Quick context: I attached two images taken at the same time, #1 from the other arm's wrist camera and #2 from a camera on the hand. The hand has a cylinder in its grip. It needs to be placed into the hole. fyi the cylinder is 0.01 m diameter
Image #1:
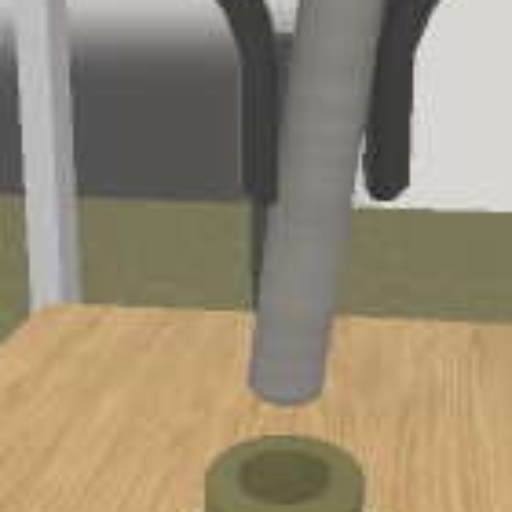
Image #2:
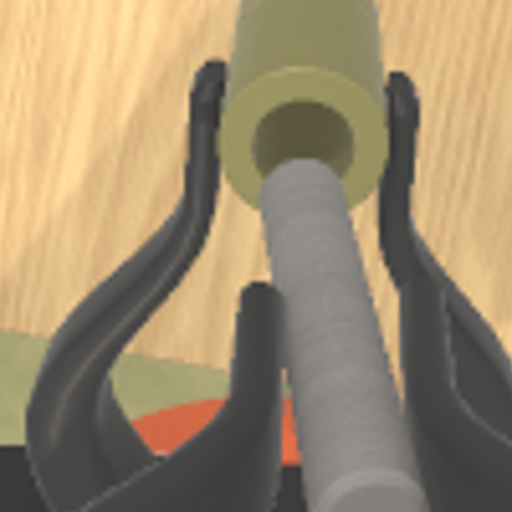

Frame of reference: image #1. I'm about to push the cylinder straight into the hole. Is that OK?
Not yet. Swing the cylinder's back end 7° left, pivoting on its tip. Then push it straight in.

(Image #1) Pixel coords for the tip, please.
[283, 390]

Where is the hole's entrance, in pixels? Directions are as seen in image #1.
[284, 475]

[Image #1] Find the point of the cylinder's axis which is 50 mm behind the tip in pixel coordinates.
[339, 10]

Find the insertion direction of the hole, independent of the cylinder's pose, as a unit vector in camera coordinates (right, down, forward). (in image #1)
[-0.01, 0.95, 0.31]

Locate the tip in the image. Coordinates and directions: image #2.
[300, 193]

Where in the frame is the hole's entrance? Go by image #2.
[303, 147]

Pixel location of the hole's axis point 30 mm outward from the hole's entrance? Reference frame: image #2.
[298, 281]

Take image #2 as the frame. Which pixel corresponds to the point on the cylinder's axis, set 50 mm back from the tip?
[362, 485]

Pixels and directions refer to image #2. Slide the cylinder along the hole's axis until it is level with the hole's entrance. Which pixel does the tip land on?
[302, 143]

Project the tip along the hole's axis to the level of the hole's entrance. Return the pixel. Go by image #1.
[283, 473]

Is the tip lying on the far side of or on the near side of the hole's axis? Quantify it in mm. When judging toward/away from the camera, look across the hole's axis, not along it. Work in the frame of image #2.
Near side, 1 mm
